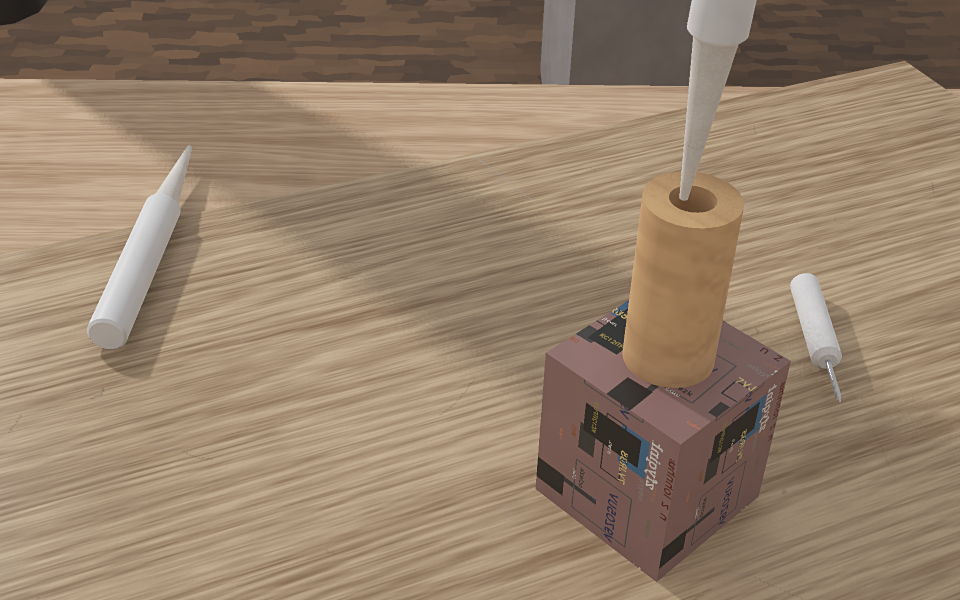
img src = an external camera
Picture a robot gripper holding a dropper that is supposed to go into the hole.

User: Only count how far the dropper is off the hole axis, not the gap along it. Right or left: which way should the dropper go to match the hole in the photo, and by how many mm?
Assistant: Right, 2 mm
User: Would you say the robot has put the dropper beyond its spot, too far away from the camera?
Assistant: No
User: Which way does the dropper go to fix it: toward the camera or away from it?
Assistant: Away from the camera, 10 mm.
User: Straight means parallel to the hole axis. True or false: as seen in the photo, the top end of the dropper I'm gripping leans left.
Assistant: False
